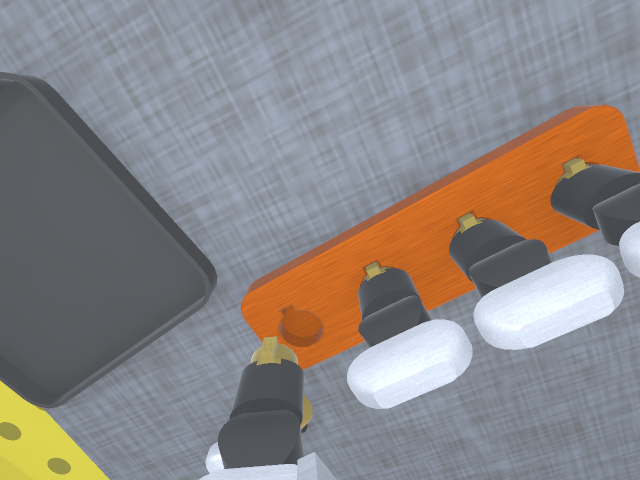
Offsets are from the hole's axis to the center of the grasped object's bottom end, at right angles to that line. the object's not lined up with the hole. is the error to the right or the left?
to the left
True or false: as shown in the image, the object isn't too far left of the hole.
False
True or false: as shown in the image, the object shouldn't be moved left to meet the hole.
True
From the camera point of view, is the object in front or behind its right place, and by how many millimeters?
Behind, 2.4 mm
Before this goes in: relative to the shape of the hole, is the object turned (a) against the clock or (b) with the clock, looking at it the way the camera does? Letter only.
b
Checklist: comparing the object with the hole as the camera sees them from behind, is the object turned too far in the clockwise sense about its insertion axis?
Yes
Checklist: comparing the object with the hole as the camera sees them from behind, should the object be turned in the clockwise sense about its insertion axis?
No
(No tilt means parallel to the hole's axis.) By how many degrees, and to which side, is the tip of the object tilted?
2° to the left
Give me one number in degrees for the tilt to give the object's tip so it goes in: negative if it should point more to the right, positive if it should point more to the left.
-2°
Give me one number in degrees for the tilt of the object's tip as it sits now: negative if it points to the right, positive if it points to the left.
+2°
